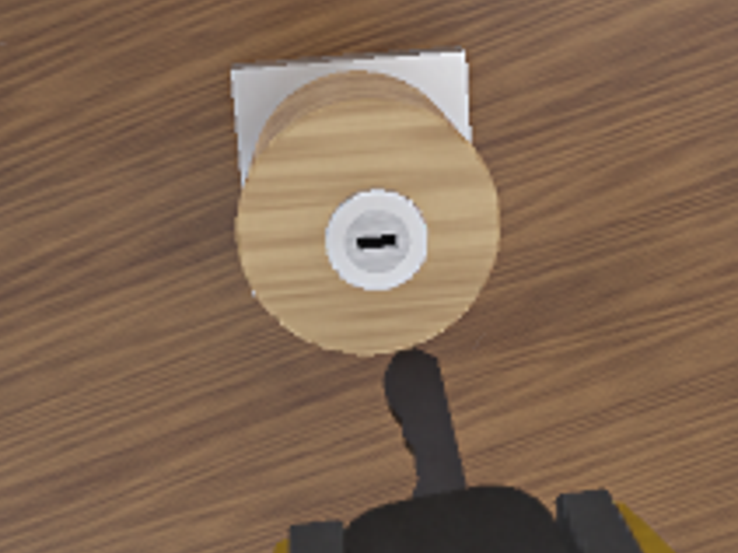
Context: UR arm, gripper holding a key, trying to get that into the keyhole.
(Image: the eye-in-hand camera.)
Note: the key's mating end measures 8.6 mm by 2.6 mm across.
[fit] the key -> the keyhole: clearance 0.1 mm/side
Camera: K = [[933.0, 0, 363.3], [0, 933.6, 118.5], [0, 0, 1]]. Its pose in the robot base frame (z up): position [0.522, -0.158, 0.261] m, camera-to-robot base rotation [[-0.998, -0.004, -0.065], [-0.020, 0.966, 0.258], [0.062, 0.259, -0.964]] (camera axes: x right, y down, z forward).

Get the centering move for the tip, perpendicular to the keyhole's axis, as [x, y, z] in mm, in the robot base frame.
[-0.4, 3.4, 0.3]
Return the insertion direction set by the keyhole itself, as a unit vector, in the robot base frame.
[-0.01, 0.10, -1.00]
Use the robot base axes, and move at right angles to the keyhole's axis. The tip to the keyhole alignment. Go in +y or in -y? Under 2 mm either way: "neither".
+y
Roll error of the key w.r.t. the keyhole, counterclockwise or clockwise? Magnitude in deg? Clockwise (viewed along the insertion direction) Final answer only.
Counterclockwise, 7°
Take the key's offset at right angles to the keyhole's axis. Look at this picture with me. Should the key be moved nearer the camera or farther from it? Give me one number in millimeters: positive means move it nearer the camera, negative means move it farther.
-3 mm
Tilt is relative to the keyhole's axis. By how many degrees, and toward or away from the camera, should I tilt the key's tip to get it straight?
21 degrees, away from the camera.
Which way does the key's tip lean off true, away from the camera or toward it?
Toward
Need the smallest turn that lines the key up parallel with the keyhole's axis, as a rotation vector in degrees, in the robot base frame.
[21, 3, 0]
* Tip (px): (406, 354)
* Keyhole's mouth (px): (377, 241)
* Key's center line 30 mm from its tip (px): (441, 535)
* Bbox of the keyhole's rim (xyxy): [356, 233, 397, 249]
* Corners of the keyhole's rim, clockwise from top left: (356, 237), (397, 233), (397, 246), (357, 249)
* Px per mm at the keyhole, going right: 4.5
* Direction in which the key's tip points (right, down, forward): [-0.10, -0.50, 0.86]
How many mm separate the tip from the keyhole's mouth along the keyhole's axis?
Unclear at this size: probably 52 to 74 mm. A closer look would settle it.
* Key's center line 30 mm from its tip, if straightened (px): (433, 462)
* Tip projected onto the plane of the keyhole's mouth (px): (375, 226)
